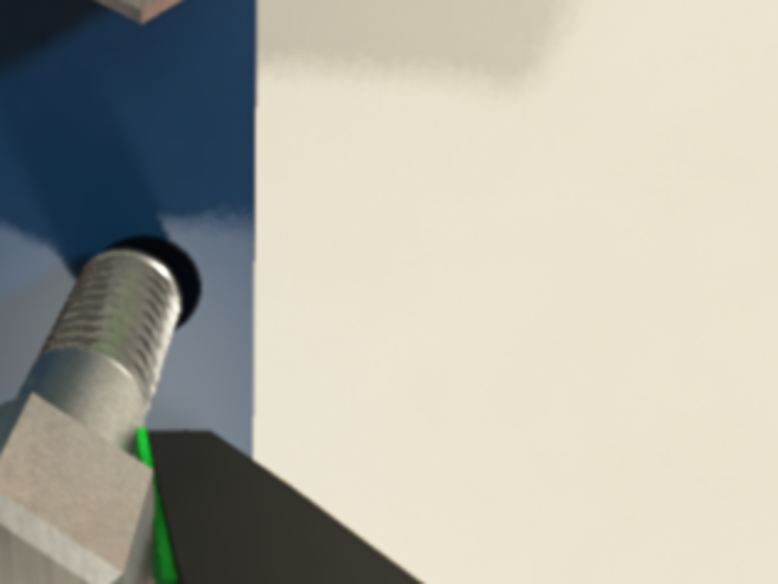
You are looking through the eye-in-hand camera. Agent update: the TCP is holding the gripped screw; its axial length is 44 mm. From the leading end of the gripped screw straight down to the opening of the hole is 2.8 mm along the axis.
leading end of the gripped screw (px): (128, 293)
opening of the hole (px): (144, 286)
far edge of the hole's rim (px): (146, 337)
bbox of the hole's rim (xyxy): [89, 235, 201, 337]
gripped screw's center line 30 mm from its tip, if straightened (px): (130, 454)
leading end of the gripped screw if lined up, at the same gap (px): (145, 297)
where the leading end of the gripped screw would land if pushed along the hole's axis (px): (128, 282)
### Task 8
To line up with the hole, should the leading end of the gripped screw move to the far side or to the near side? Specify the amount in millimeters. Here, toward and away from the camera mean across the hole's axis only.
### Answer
far side, 1 mm
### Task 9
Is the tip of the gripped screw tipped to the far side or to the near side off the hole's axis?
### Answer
near side
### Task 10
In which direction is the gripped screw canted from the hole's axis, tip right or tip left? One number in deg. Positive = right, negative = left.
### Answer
13
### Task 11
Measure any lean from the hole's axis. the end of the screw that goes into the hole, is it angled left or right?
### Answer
right
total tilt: 15°
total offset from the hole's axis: 2 mm
